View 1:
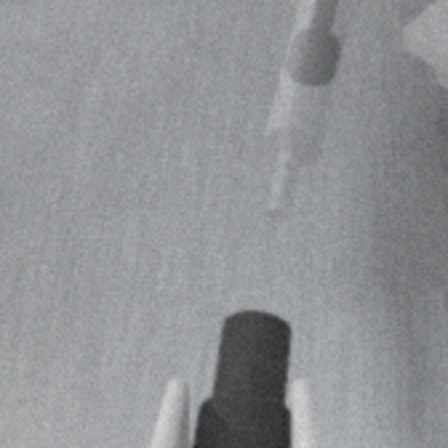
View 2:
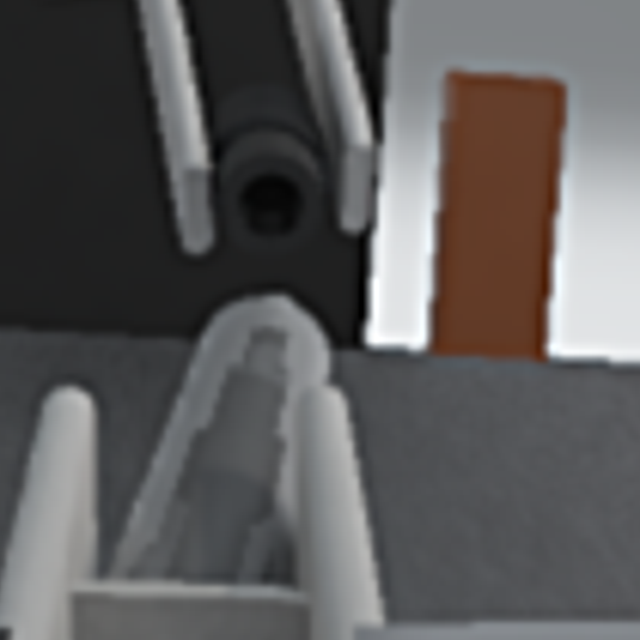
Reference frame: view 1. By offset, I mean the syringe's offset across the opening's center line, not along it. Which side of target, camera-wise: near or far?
Far.
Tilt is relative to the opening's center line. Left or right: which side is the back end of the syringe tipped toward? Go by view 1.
Right
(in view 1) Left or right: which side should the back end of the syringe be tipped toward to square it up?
Left
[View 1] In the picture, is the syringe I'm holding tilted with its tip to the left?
Yes
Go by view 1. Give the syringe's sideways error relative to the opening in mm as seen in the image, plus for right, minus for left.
+1 mm
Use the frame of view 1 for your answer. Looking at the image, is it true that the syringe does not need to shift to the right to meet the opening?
Yes
